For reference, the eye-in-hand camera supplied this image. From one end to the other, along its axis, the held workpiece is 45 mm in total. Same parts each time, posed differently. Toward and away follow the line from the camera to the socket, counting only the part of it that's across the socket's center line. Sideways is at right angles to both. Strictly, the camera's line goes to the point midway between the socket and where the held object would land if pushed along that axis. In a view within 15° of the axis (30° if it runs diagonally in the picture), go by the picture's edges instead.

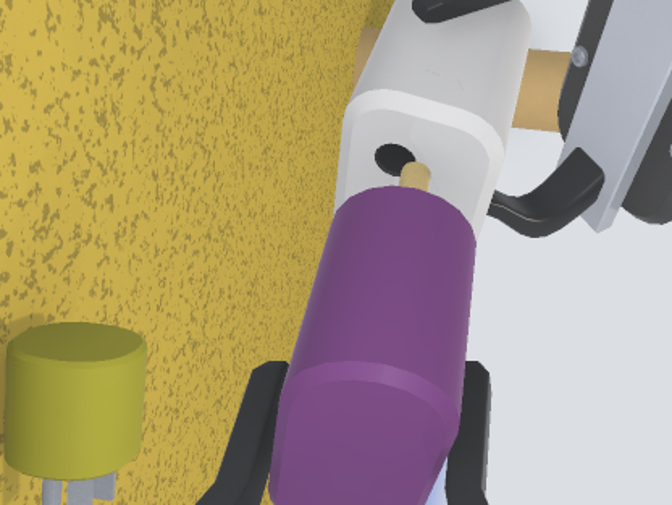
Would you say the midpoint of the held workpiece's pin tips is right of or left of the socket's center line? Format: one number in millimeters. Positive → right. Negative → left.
3

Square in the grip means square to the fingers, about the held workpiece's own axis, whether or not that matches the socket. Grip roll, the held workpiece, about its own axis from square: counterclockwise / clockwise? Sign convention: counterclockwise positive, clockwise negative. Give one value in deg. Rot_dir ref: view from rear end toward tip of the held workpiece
-19

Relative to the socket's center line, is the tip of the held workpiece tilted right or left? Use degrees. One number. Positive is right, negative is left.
-5

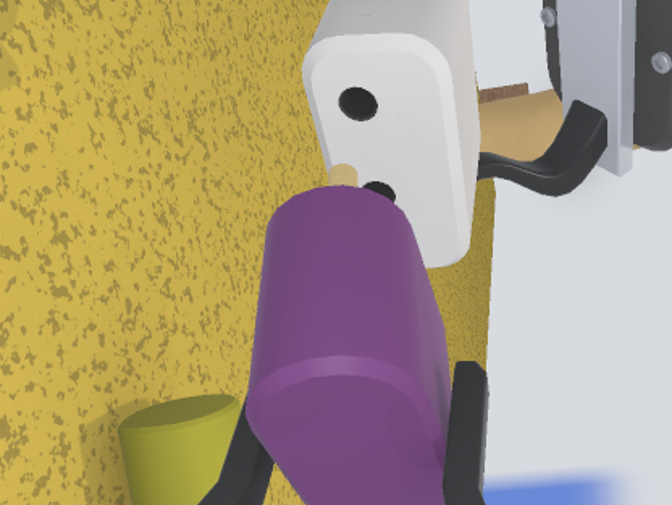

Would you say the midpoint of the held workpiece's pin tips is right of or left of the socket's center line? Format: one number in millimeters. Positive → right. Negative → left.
2

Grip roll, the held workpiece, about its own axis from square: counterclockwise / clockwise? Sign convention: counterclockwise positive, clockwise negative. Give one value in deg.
6

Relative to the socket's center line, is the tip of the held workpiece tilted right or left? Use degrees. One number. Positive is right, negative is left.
-10

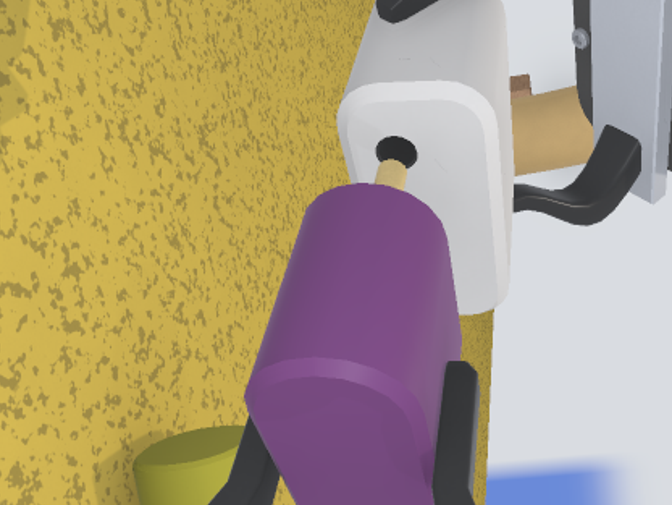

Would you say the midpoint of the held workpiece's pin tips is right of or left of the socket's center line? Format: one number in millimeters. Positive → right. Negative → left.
0

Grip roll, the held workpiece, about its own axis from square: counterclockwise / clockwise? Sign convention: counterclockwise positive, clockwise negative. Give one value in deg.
0

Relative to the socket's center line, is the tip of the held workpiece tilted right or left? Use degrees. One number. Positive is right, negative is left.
0

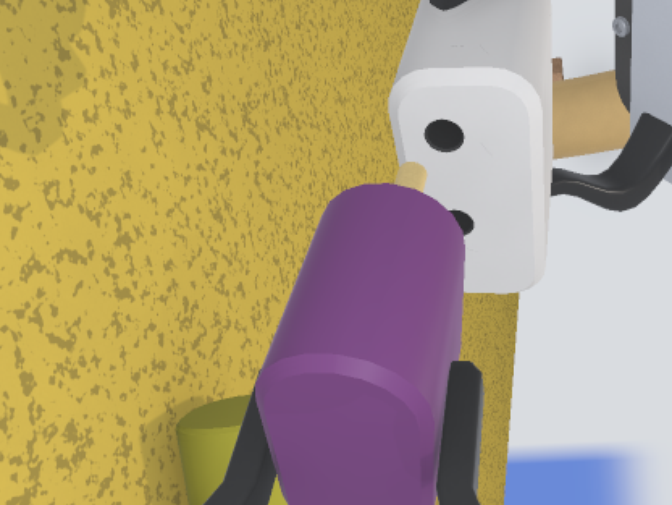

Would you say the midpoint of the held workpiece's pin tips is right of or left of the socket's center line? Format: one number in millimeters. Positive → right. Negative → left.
-4

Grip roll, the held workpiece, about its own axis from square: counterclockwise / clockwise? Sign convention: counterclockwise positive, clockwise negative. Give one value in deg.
-7

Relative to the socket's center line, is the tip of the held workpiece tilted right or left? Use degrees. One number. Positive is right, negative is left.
1

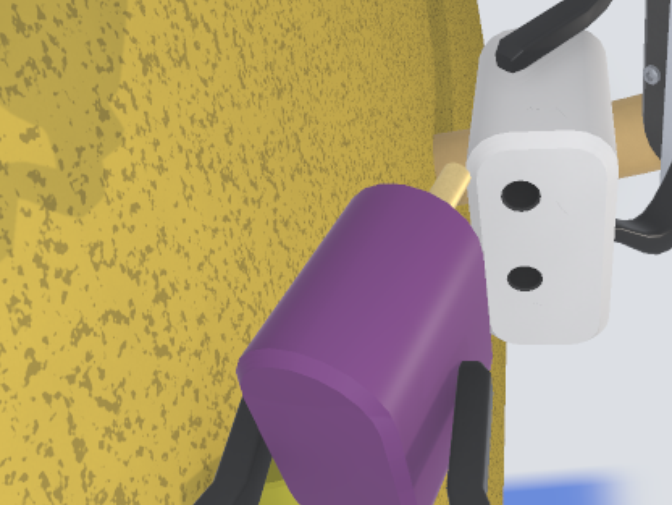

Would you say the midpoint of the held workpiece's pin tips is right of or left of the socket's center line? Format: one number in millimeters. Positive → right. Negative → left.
-10

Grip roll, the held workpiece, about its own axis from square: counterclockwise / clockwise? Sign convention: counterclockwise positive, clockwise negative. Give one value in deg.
-1

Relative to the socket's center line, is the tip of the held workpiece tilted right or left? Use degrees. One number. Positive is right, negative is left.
16

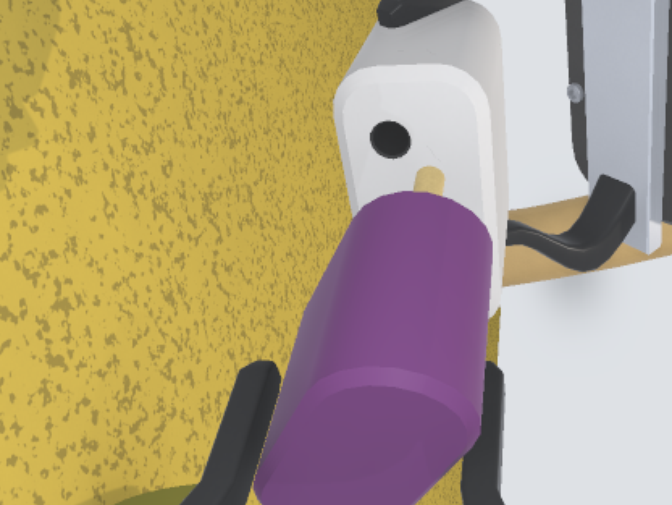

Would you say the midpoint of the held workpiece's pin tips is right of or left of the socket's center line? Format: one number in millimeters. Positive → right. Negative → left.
2

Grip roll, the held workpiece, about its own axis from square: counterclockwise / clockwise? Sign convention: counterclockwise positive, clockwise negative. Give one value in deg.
-31

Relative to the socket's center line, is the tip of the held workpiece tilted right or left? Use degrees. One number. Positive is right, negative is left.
-4

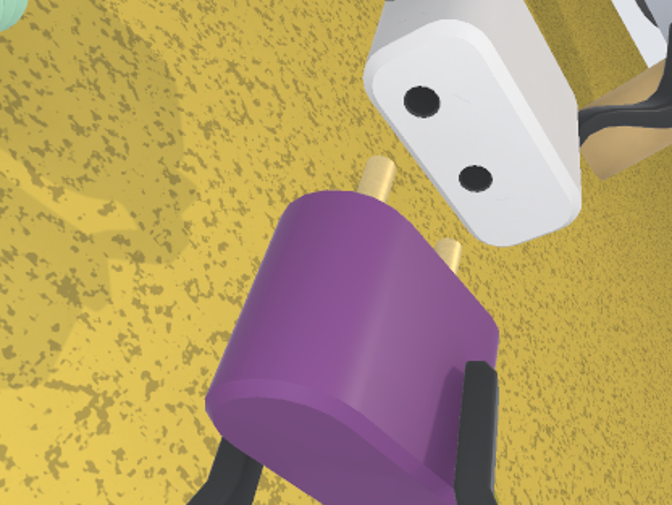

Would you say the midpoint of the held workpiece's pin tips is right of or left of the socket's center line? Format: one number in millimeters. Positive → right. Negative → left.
-4

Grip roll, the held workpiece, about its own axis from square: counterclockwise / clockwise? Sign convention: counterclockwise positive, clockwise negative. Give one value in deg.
26

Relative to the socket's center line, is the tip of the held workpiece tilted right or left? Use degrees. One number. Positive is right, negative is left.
3

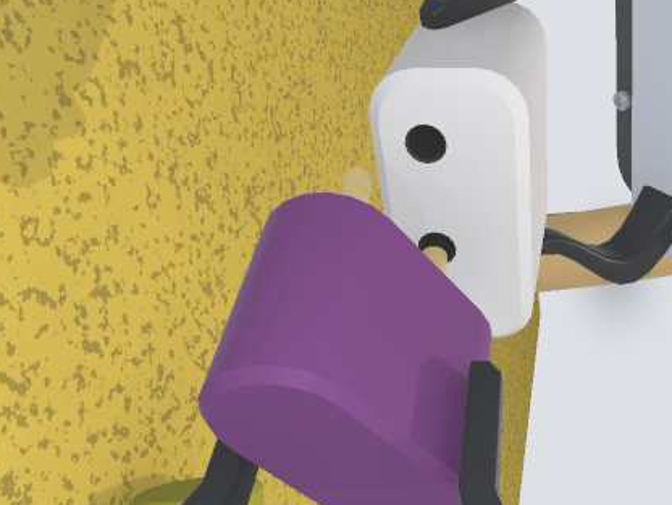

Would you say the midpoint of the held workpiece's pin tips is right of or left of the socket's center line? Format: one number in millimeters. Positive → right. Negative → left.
-4

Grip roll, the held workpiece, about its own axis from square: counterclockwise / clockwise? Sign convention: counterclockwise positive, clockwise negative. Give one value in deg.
30

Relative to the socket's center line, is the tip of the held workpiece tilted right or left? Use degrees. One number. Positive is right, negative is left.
-8
